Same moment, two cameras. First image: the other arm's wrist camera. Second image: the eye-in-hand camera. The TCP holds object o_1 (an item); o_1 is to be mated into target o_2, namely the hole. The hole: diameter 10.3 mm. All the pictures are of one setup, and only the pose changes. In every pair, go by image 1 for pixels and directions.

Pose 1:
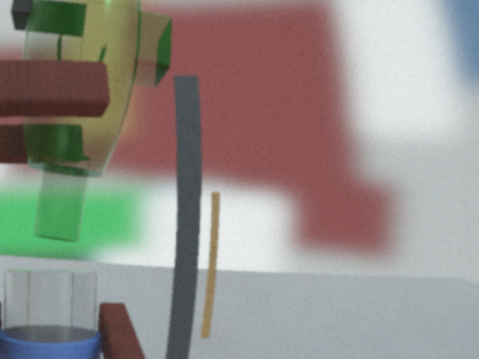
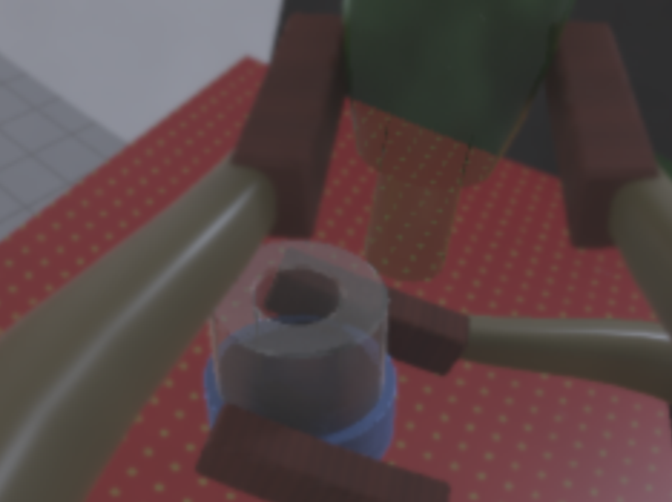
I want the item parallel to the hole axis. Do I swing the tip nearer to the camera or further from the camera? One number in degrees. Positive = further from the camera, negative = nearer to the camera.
-6
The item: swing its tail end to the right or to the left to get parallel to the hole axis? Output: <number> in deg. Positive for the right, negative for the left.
-7

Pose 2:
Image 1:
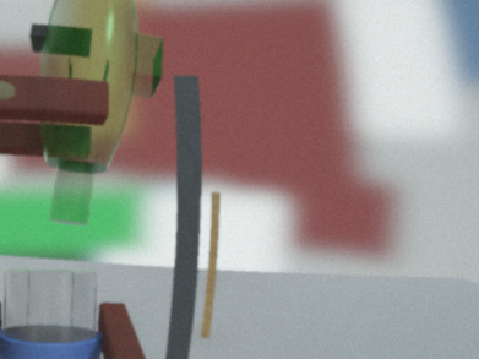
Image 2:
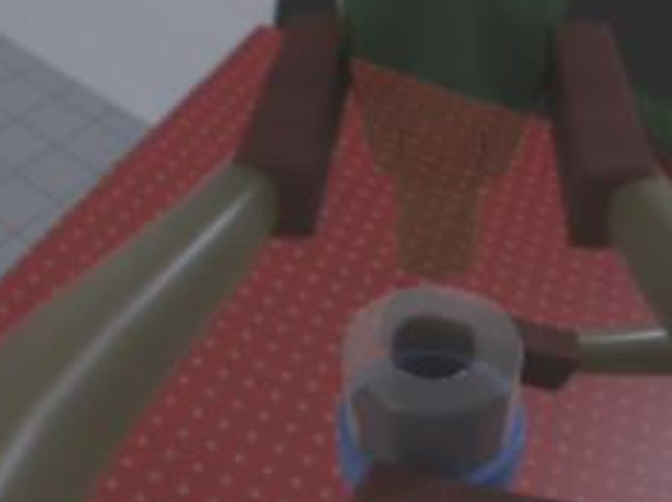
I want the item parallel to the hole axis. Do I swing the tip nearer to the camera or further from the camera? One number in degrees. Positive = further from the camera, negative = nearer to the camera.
-1
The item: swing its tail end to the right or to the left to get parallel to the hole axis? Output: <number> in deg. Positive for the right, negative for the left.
-7

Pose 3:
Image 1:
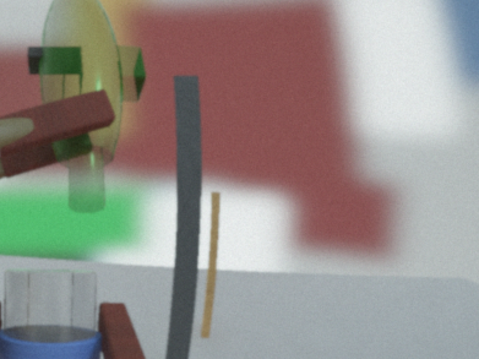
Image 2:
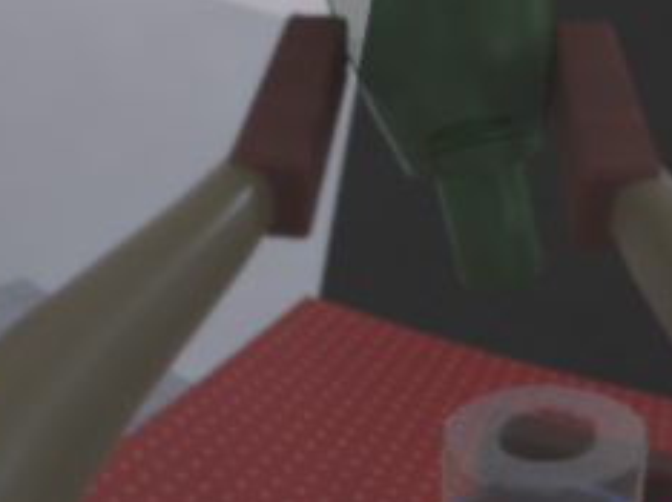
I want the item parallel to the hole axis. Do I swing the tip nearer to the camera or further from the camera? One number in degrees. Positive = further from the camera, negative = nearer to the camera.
12
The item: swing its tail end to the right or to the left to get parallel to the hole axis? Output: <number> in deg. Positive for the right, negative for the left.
1

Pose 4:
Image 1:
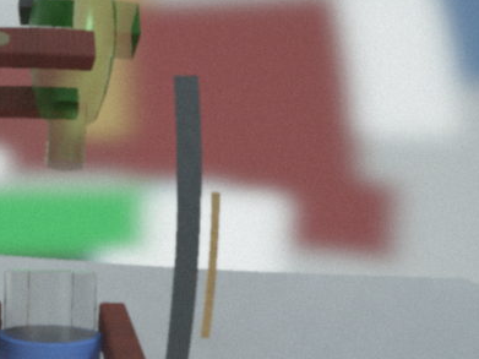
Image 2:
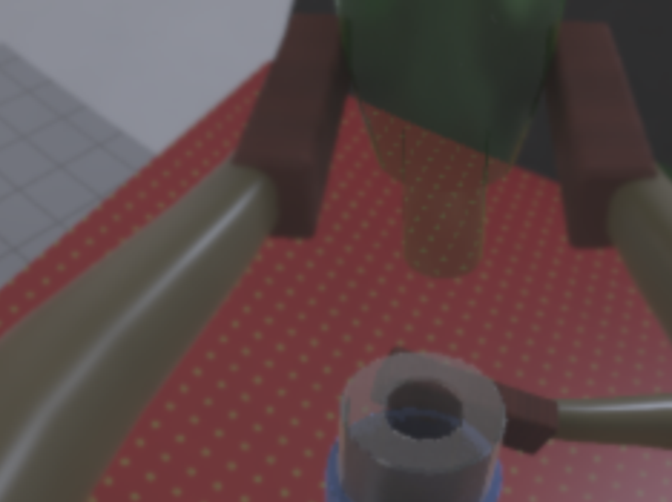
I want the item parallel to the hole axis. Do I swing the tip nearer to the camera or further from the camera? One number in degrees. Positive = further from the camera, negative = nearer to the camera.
5
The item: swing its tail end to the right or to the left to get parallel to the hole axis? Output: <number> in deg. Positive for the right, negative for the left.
-4

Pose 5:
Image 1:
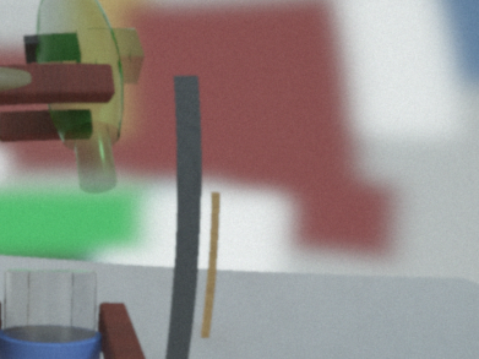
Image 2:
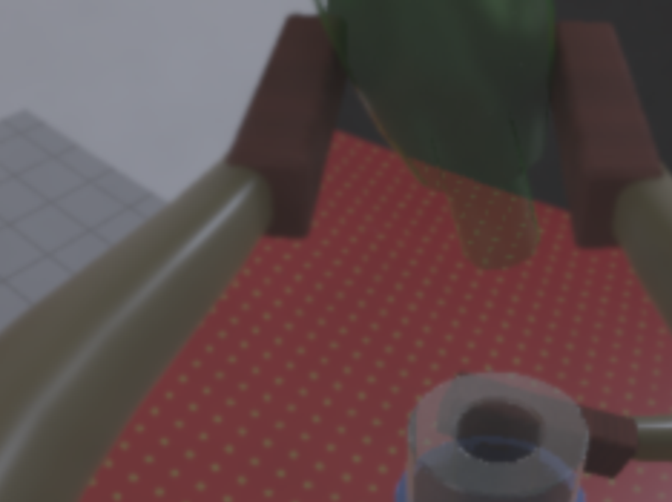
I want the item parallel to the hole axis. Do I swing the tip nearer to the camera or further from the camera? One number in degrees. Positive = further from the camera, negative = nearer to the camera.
14
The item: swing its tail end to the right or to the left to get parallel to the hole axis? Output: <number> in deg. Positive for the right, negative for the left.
6

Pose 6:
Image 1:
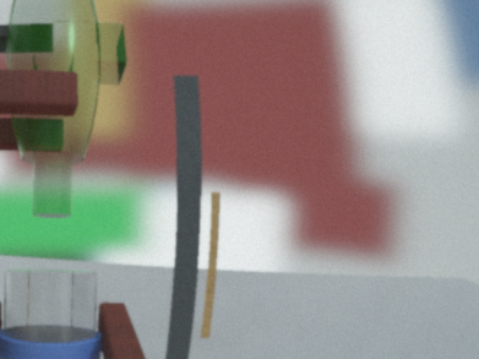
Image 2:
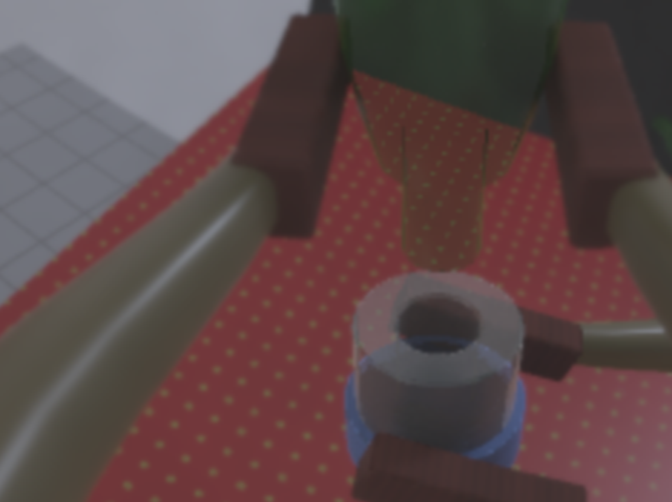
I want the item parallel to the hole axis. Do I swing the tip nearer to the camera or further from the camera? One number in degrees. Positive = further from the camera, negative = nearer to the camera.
0
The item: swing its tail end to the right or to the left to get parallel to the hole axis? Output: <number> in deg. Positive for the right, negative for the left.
0
